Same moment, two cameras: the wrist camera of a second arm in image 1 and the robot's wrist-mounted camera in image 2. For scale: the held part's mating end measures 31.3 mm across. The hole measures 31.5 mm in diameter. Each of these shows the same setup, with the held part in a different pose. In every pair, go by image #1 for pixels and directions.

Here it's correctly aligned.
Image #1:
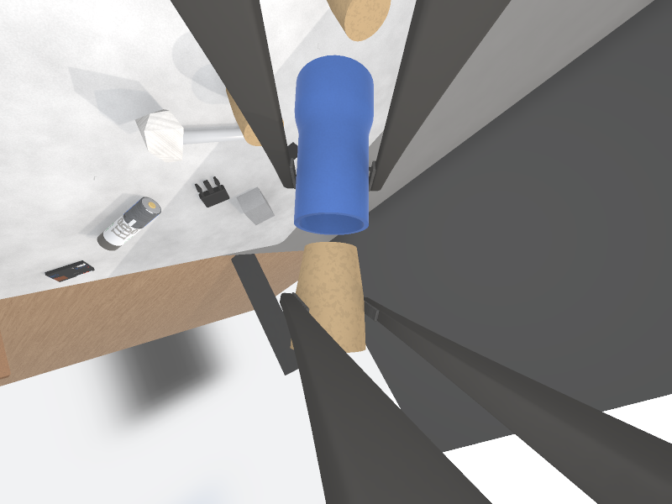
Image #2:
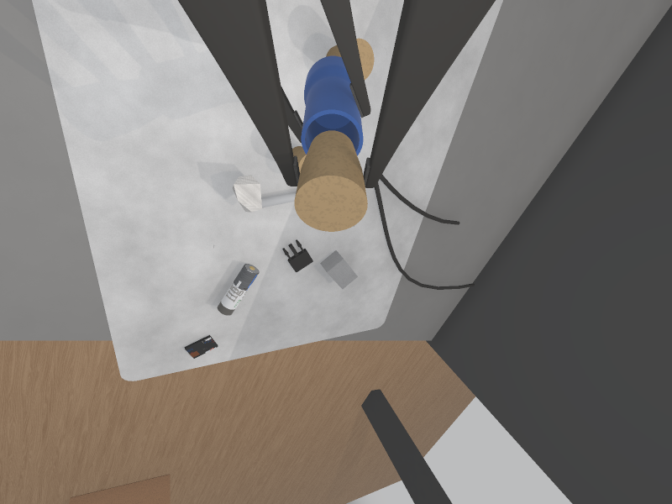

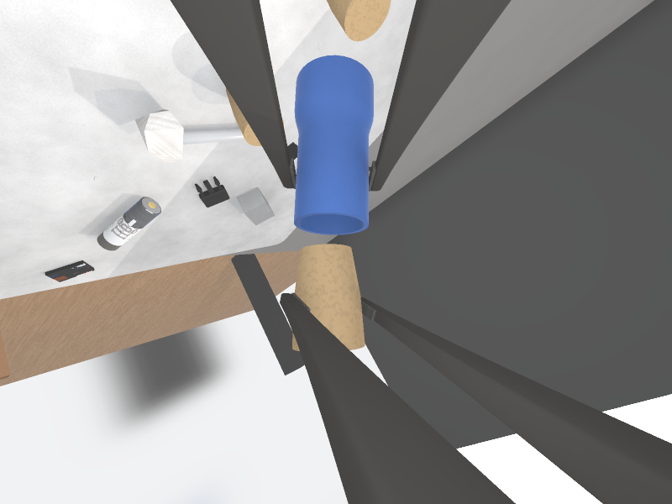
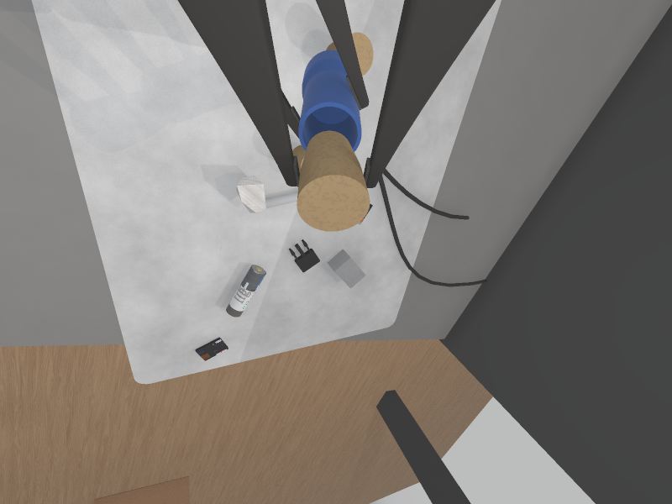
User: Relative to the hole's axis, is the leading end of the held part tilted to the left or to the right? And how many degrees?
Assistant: 3° left
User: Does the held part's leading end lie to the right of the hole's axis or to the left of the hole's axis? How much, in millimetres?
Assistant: 2.3 mm left
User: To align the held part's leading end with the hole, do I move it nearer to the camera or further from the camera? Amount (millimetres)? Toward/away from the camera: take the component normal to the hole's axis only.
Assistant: 3.4 mm nearer
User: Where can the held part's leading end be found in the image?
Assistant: (326, 249)
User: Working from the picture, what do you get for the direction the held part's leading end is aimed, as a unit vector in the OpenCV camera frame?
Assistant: [-0.03, -0.98, 0.18]
